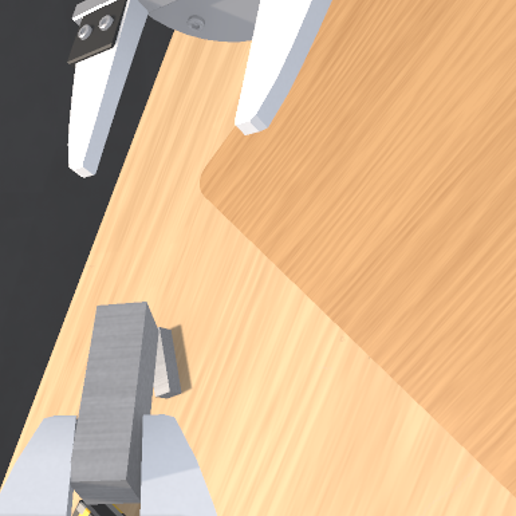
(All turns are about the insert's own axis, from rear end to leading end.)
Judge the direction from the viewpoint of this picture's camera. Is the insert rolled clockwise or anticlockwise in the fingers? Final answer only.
anticlockwise
